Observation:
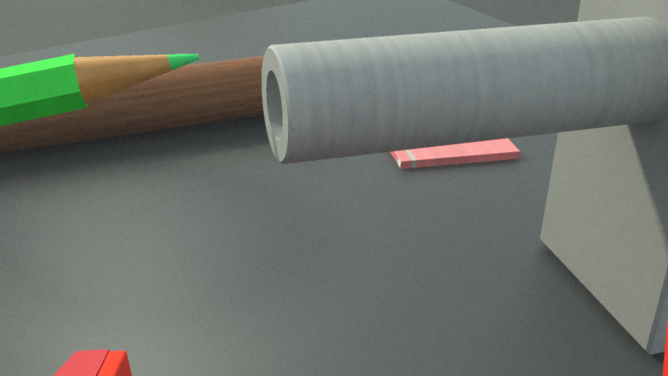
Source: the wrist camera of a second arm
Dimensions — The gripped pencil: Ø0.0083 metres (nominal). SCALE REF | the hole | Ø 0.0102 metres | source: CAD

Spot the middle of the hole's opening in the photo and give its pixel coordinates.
(274,105)
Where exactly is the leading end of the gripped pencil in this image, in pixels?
(198,56)
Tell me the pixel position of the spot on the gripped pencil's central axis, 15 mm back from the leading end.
(100,76)
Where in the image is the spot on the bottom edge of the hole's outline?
(277,140)
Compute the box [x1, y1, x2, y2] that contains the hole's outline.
[266, 70, 282, 140]
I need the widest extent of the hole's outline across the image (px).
70
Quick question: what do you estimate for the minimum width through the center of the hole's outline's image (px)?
15
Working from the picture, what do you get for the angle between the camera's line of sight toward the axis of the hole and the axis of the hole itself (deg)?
78
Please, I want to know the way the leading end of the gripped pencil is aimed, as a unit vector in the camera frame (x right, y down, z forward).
[0.97, -0.22, 0.11]
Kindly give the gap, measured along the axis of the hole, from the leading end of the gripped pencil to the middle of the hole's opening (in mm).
9
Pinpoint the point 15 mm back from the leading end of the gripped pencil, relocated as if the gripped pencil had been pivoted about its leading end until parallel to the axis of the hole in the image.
(97,64)
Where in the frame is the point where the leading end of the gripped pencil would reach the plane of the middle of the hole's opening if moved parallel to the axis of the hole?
(256,52)
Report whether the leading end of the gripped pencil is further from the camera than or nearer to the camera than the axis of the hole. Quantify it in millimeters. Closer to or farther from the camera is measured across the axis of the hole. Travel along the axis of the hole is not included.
9 mm further
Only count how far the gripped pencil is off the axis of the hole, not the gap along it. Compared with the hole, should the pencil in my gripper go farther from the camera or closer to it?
It should go closer to the camera.
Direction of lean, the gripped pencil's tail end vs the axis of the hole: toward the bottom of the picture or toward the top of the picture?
down
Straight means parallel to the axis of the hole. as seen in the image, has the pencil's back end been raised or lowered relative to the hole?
it's been lowered.
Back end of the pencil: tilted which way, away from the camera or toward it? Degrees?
Away from the camera, 8°
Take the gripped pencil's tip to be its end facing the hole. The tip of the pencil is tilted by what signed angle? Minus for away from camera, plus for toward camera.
+8°
